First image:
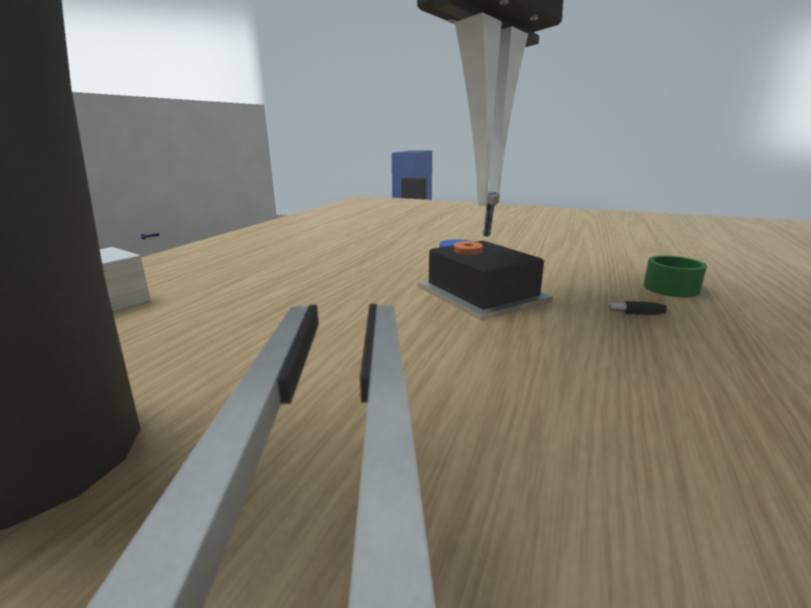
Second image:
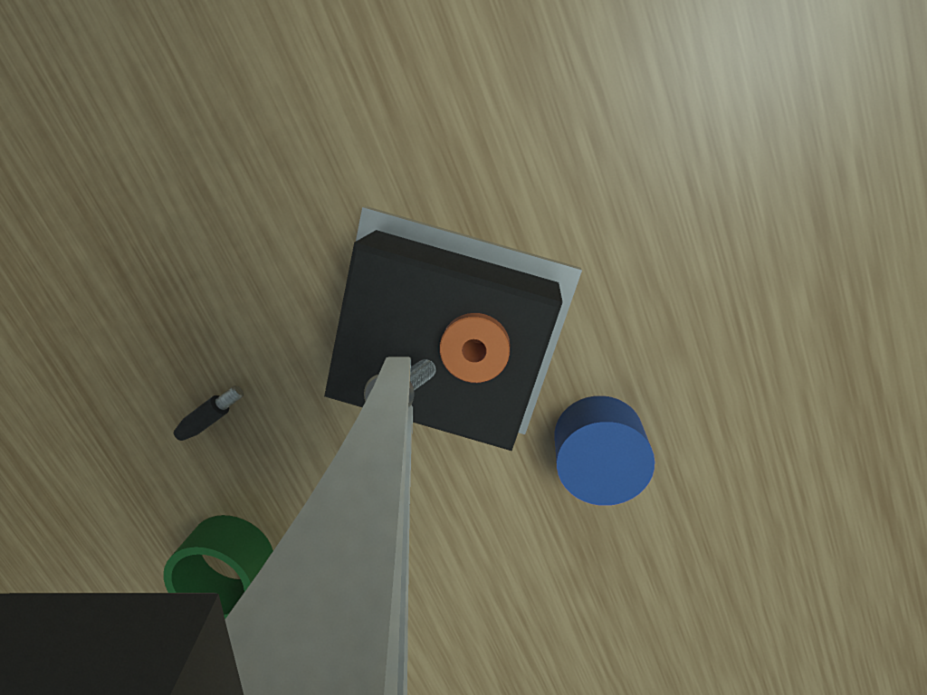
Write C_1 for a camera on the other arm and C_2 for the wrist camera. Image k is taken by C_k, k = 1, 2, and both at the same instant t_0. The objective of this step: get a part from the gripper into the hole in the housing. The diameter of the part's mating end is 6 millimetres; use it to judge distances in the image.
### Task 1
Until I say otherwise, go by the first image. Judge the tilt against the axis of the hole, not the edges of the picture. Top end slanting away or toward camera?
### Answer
toward
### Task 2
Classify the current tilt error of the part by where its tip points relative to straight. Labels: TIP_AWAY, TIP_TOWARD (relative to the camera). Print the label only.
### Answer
TIP_AWAY
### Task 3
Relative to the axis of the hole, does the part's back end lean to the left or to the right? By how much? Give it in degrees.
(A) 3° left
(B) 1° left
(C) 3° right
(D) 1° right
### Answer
C
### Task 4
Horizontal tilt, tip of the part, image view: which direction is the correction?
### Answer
Right
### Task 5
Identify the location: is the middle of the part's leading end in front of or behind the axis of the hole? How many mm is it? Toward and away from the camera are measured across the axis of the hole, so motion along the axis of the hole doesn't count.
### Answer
5 mm in front
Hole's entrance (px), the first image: (468, 244)
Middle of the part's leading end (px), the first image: (486, 235)
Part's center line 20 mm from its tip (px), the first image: (489, 208)
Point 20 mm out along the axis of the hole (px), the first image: (469, 217)
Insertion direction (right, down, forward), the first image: [0.00, 0.93, 0.37]
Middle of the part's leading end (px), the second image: (426, 368)
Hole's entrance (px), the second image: (474, 350)
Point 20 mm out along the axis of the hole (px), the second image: (467, 376)
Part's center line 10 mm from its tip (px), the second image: (414, 377)
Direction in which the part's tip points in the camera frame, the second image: [0.27, -0.19, 0.94]
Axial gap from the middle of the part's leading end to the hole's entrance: 9 mm
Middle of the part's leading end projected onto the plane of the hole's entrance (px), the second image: (431, 358)
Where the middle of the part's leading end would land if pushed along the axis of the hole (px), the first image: (485, 247)
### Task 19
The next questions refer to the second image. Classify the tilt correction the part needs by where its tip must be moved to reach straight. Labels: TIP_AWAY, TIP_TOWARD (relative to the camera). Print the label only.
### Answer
TIP_TOWARD
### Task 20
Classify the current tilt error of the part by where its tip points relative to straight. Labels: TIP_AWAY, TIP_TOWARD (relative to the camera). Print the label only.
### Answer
TIP_AWAY
